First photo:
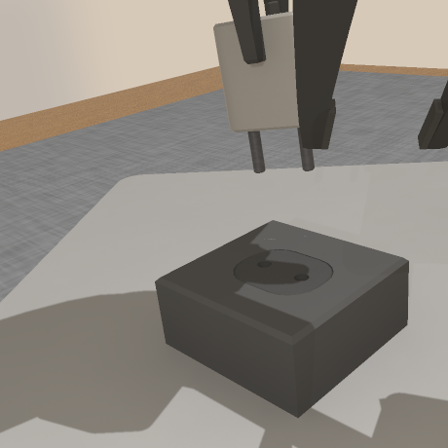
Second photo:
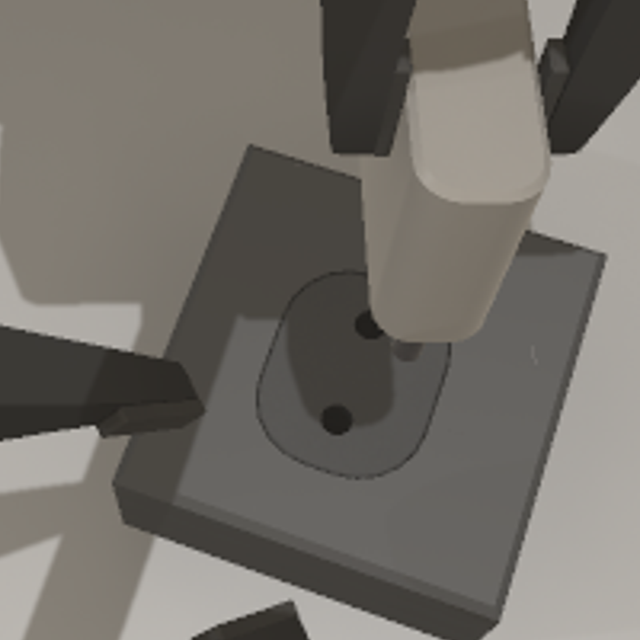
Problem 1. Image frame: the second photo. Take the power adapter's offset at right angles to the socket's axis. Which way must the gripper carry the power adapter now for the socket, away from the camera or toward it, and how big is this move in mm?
Away from the camera, 0.9 mm.

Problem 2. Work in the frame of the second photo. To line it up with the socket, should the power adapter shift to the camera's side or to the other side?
the other side

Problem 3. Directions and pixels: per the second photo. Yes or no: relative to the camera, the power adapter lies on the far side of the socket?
No

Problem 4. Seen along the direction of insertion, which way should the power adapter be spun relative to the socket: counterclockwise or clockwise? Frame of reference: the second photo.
It should be spun clockwise.

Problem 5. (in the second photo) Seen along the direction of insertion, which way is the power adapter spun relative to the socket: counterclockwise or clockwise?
It's spun counterclockwise.

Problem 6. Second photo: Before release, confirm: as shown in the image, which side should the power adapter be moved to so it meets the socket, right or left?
Left

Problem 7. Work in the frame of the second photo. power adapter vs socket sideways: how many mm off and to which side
4.1 mm, right

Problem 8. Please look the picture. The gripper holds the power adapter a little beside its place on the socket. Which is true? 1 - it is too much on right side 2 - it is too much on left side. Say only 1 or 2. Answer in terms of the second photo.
1

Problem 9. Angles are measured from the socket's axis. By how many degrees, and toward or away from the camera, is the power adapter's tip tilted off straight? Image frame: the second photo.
6 degrees, toward the camera.

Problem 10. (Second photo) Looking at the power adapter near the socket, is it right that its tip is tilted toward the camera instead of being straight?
Yes

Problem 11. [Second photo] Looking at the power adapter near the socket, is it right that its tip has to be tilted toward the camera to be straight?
No
